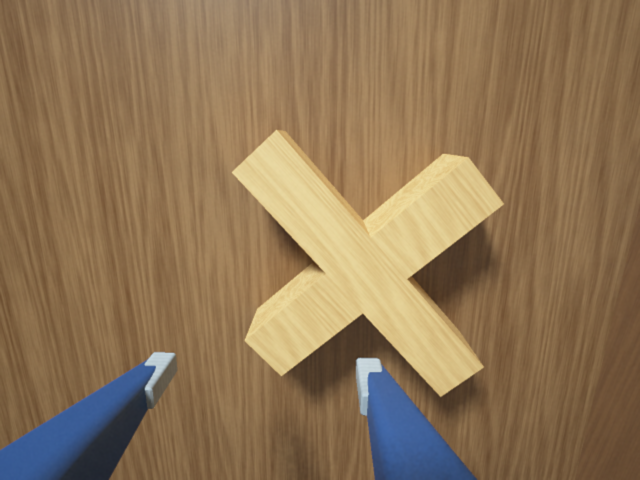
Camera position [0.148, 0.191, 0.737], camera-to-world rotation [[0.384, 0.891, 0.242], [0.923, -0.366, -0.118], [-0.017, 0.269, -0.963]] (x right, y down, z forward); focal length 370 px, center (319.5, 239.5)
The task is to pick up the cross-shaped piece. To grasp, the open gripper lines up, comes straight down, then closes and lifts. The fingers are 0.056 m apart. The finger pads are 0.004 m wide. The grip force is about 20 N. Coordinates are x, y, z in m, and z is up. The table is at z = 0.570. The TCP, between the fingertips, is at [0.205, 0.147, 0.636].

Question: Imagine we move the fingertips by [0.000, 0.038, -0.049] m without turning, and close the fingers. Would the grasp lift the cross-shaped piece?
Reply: Yes.

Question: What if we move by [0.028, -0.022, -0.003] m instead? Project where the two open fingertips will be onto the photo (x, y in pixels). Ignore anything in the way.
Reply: [164, 443] and [326, 447]

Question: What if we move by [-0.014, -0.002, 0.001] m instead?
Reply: [147, 327] and [332, 332]

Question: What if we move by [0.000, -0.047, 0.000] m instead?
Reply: [51, 409] and [221, 414]

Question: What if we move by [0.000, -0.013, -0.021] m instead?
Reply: [168, 340] and [317, 344]

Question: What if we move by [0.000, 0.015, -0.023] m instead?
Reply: [237, 312] and [389, 316]

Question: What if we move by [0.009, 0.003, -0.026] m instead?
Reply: [222, 339] and [367, 343]

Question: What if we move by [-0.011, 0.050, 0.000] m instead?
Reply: [311, 276] and [504, 281]
